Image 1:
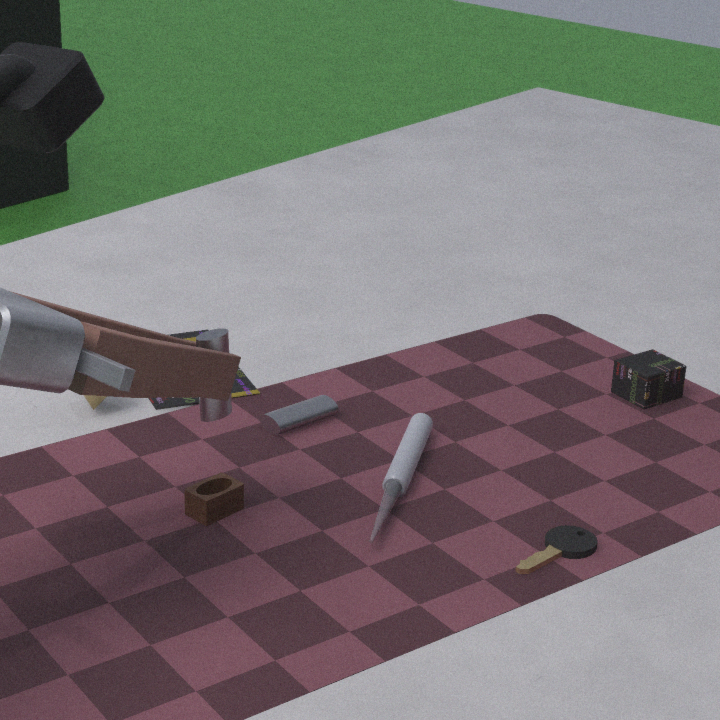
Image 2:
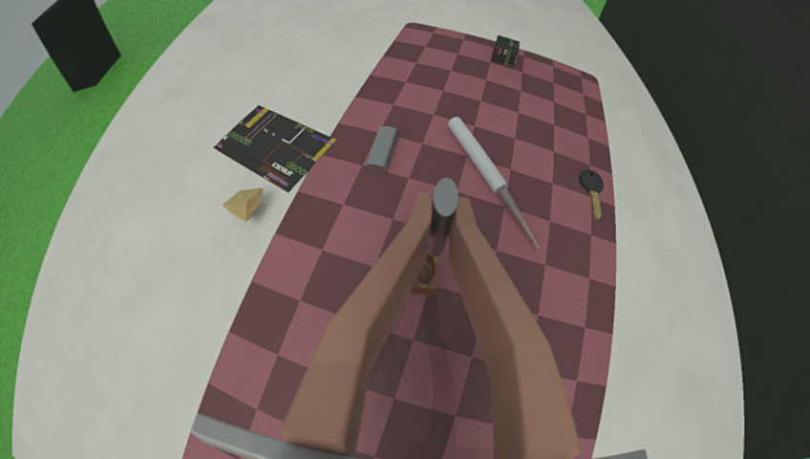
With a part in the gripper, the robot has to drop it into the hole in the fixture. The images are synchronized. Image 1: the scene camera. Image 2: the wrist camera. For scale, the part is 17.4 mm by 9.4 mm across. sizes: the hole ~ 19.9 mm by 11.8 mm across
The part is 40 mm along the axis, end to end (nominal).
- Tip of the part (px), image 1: (216, 414)
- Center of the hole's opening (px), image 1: (214, 486)
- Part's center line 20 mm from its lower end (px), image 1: (214, 374)
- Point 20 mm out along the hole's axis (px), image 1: (213, 448)
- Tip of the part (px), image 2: (436, 240)
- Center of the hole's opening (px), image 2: (425, 268)
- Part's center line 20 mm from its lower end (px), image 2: (440, 220)
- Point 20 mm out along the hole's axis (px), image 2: (429, 254)
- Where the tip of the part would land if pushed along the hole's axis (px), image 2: (427, 268)
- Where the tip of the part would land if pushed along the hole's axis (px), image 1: (216, 487)

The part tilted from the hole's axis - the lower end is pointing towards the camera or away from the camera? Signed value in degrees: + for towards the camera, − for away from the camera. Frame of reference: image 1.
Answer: +1

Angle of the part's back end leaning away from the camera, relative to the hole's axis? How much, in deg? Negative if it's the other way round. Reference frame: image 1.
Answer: +1

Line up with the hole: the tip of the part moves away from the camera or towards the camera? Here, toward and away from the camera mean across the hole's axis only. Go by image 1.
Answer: Away

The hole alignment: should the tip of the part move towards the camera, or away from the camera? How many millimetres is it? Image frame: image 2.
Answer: 0.5 mm towards

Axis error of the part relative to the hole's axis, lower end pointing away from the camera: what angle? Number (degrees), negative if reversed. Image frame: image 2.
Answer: +1
